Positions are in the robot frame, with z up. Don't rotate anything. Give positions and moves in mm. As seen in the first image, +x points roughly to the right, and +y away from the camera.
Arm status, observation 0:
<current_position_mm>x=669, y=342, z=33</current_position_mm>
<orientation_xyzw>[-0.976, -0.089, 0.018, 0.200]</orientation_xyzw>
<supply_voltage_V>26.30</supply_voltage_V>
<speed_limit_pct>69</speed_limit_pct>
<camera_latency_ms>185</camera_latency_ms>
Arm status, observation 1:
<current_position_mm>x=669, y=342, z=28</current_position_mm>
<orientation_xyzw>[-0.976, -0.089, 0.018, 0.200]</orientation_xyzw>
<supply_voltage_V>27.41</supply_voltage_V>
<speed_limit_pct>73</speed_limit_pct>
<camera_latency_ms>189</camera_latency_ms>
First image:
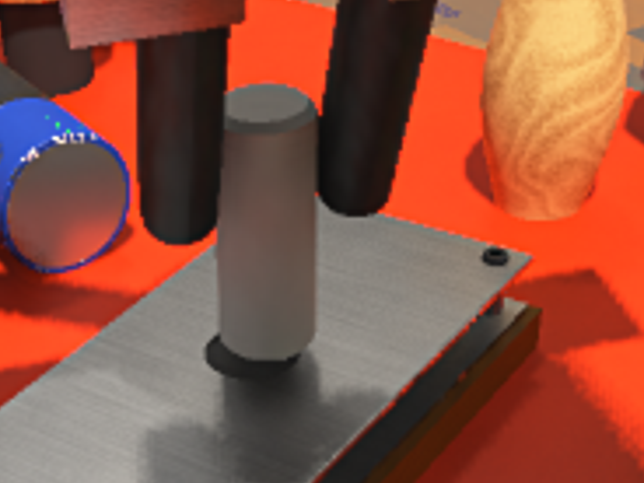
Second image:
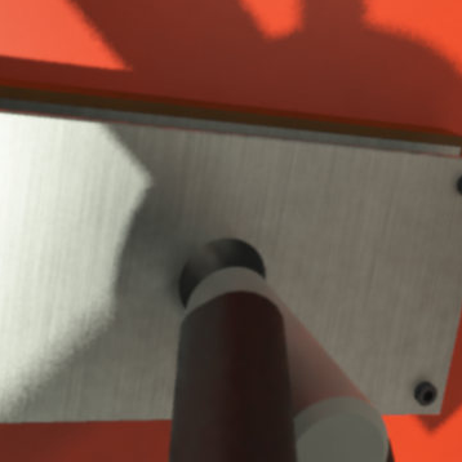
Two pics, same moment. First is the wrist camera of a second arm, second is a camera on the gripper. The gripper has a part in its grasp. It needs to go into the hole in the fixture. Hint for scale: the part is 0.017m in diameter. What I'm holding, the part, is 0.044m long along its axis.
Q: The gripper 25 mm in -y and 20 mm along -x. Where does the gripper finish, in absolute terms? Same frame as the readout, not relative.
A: x=649, y=317, z=28
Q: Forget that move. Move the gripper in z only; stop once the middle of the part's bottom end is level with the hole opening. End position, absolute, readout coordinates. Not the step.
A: x=669, y=342, z=24
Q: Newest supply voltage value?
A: 27.41 V
